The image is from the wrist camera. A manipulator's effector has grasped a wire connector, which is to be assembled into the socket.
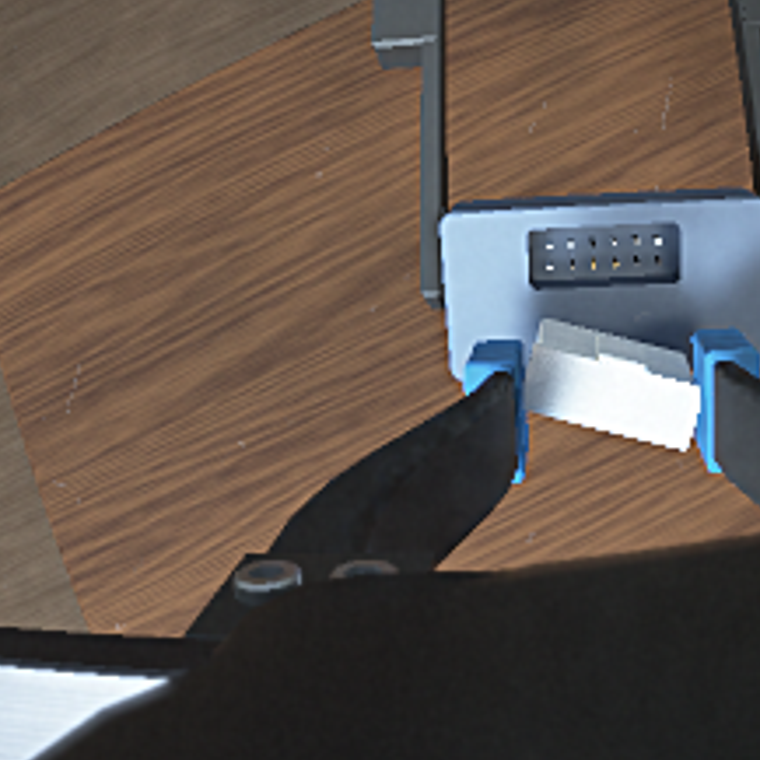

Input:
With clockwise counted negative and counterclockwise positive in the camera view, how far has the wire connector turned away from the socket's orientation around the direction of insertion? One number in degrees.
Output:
-18°
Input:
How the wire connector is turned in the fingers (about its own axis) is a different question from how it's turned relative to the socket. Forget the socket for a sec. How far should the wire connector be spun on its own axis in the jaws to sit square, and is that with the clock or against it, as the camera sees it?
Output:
18 degrees against the clock
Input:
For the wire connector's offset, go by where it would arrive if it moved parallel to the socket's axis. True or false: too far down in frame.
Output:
True
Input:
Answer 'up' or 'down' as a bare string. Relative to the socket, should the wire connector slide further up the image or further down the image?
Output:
up
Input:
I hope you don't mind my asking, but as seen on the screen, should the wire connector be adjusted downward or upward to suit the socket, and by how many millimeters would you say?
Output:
Upward, 19.6 mm
